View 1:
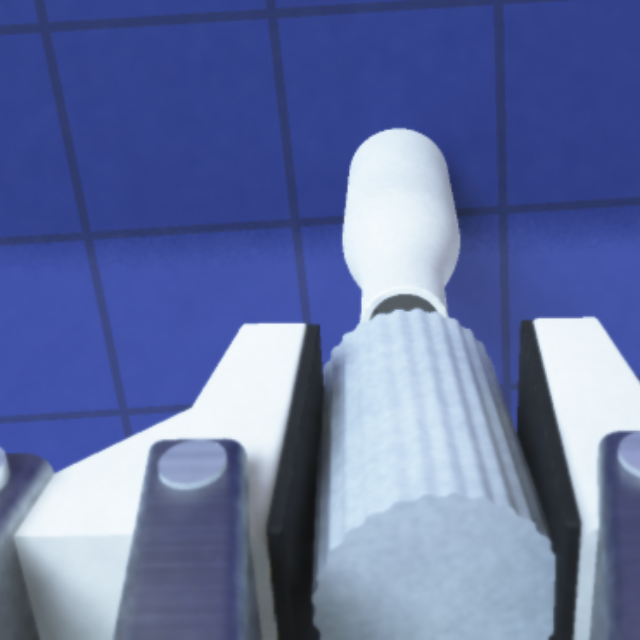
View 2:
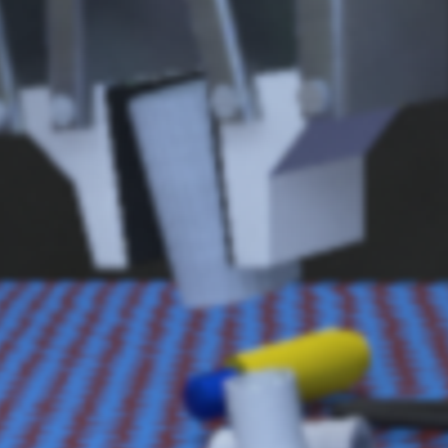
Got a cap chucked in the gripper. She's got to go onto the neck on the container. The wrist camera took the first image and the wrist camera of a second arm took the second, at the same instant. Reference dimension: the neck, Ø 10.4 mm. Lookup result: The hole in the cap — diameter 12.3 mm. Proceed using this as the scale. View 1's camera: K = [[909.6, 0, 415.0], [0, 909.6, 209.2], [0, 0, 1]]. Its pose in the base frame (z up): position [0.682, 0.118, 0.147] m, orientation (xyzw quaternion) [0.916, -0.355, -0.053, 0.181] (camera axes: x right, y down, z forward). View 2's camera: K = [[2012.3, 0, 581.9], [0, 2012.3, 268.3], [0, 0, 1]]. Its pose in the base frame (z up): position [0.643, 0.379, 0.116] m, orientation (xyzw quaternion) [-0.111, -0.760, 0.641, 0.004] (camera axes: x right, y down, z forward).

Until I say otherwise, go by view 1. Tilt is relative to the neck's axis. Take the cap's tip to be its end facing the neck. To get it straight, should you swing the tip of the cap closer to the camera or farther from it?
closer

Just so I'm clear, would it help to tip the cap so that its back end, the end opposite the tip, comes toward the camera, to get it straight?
No

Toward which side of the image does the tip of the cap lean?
Left

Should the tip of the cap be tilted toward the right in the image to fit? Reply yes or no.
yes

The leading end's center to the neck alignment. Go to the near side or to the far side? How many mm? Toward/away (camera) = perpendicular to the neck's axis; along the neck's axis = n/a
Far side, 0.3 mm
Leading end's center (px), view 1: (408, 389)
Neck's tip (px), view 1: (404, 326)
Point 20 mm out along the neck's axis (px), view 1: (409, 427)
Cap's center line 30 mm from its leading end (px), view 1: (438, 594)
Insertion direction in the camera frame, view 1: [-0.03, -0.37, 0.93]
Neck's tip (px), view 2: (259, 377)
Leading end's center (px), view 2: (242, 288)
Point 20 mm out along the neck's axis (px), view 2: (237, 248)
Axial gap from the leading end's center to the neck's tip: 13.8 mm
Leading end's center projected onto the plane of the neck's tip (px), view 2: (257, 378)
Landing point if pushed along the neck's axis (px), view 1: (405, 324)
